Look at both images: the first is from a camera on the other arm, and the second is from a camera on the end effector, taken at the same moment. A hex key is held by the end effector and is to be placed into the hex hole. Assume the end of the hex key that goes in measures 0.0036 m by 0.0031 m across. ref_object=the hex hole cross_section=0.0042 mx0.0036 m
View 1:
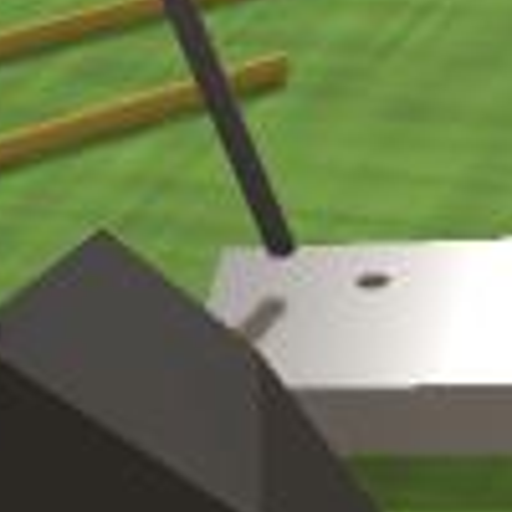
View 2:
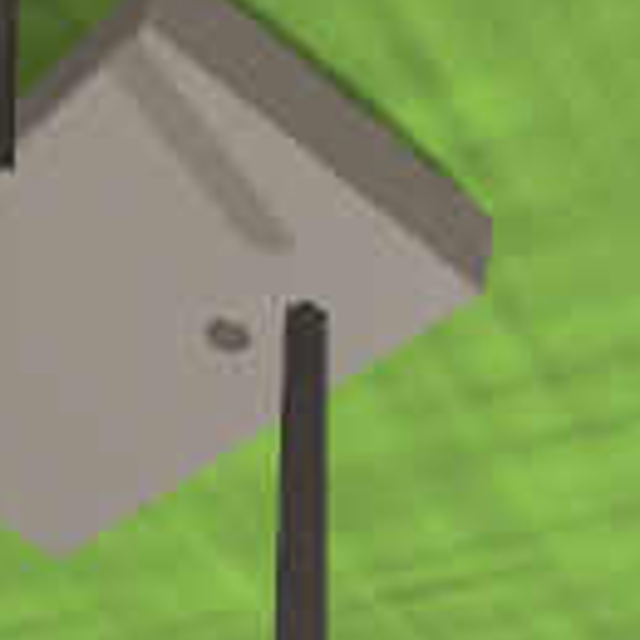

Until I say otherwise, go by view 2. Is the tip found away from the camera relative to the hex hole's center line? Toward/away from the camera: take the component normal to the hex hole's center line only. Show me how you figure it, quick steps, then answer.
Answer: View 2: tip at [305, 318], hex hole at [227, 336]
View 1: tip at [283, 252], hex hole at [372, 281]
Let g be the gap along the axis, d the offset away from view 2's camera, and s the offset to the right in view 2
s ≈ 5.4 mm
In view 2 it looks -2.9 mm out along the axis: 0.74 g + 0.67 d - 0.02 s = -2.9
In view 1 it looks -9.7 mm across the axis (right is positive): 0.93 d - 0.37 s = -9.7
Solving: g = 3.7 mm, d = -8.3 mm
Answer: No

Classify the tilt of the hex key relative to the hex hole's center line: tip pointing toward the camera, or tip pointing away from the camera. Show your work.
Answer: If it were straight, the hex key would be seen about 47° from end-on
It's seen about 34° from end-on
Its rear end leans 47 - 34 = 13° toward the camera, so its tip points away from the camera
Answer: Away

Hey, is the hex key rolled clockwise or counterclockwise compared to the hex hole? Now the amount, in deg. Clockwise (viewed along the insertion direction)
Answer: Hard to tell from this view: probably between 41° clockwise and 3° clockwise. I'd look again from closer, or from another side.

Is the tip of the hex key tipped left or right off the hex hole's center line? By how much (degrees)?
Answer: Left, 7°

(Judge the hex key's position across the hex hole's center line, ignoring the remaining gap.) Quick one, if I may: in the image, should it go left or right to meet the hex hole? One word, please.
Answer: left

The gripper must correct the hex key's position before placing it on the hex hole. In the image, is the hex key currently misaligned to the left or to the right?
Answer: To the right

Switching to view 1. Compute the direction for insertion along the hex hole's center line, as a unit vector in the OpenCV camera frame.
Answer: [0.16, 0.83, 0.54]

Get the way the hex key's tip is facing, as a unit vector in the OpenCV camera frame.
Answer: [0.40, 0.79, 0.46]

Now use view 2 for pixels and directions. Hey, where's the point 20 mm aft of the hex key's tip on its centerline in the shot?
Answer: [302, 491]

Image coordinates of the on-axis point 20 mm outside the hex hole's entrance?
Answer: [171, 535]

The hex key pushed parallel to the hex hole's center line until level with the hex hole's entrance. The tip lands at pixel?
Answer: [313, 283]

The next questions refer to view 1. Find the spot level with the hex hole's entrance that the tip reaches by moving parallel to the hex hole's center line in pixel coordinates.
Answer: [287, 281]
